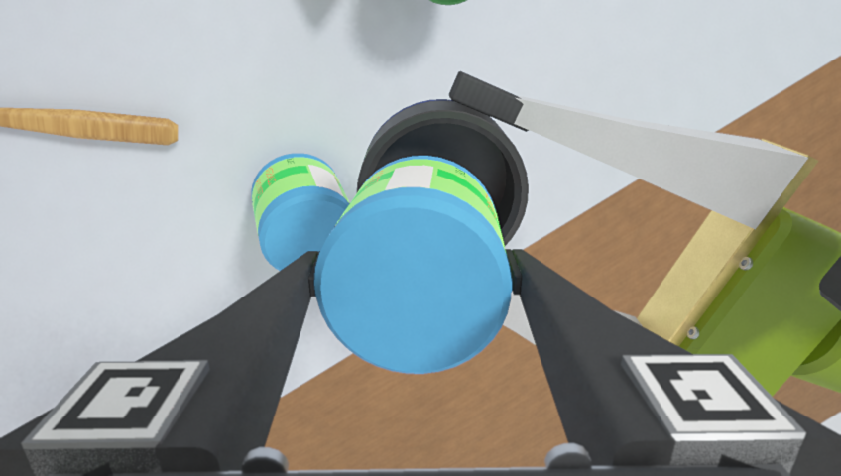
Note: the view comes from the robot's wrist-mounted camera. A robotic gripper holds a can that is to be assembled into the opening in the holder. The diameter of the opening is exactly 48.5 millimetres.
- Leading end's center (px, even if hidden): (423, 226)
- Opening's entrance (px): (442, 197)
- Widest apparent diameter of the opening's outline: 146 px
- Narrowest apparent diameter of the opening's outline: 137 px
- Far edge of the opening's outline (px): (448, 262)
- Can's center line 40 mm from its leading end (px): (413, 282)
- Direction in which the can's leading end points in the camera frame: [0.06, -0.35, 0.93]
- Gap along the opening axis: 13.8 mm
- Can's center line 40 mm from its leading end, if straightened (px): (426, 290)

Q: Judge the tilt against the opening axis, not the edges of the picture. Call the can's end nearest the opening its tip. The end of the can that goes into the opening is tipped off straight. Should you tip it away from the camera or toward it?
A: toward

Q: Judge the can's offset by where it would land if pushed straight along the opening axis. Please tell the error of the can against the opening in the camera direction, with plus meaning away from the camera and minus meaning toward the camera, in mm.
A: +3.9 mm

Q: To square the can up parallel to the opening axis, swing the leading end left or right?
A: Left

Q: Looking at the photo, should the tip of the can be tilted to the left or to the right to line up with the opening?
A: To the left.

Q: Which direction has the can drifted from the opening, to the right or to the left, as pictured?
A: It has drifted to the left.

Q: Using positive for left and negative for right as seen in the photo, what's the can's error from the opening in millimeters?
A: +7.1 mm
